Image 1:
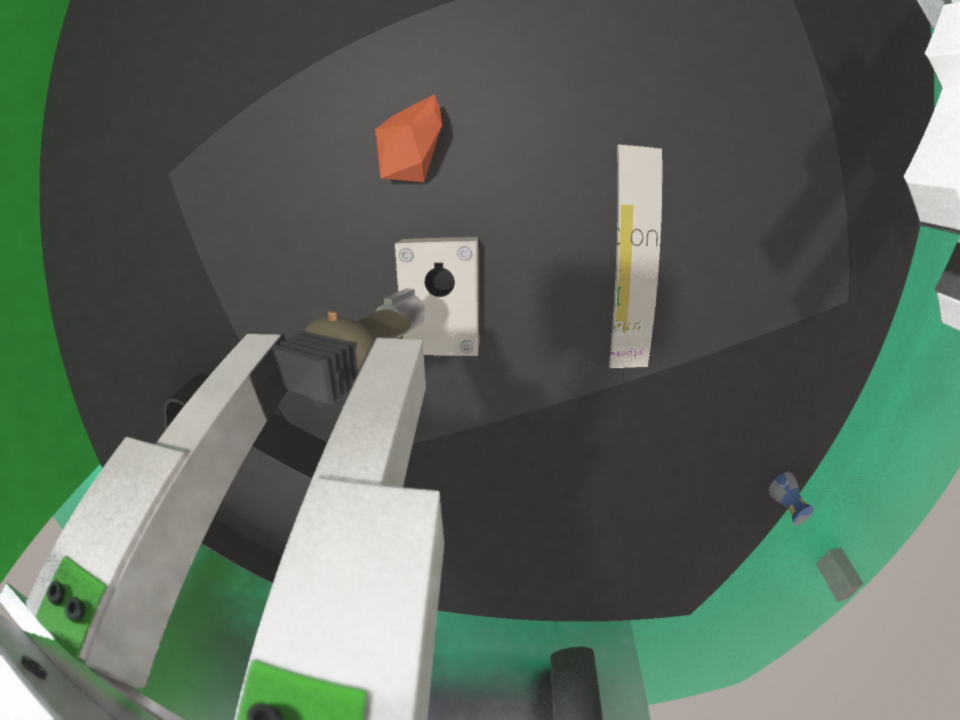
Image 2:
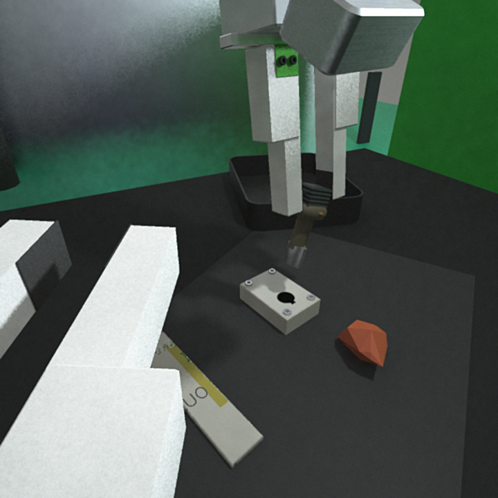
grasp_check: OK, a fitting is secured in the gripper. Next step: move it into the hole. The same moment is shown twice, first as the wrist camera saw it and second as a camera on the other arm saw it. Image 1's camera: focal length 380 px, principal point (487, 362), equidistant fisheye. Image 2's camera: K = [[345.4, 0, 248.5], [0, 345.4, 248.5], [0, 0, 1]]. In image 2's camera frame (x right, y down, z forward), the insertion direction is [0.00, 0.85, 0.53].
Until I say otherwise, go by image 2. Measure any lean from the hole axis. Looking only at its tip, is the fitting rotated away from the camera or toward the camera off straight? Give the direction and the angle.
Toward the camera, 14°
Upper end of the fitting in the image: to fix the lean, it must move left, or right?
left
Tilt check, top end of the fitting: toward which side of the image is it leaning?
Right
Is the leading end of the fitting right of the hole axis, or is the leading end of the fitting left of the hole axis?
Right
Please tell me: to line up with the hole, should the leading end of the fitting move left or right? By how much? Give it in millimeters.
Left, 1.9 mm
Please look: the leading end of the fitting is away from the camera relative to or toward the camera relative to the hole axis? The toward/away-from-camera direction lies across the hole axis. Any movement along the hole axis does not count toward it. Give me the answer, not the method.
Away
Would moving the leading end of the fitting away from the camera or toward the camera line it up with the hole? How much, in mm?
Toward, 8.7 mm
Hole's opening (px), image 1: (439, 282)
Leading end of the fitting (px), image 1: (411, 309)
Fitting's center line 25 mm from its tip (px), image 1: (375, 329)
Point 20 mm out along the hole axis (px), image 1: (432, 293)
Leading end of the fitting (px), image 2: (290, 263)
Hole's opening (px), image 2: (285, 297)
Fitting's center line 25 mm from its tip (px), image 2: (300, 234)
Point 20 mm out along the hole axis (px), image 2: (287, 277)
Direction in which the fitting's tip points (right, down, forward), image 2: [-0.26, 0.91, 0.33]
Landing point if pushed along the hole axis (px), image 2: (288, 291)
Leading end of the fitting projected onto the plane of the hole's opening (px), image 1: (424, 291)
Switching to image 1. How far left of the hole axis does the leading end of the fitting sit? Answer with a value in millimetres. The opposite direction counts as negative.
+7.7
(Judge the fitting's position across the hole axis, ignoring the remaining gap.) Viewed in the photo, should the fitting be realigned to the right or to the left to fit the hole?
Right
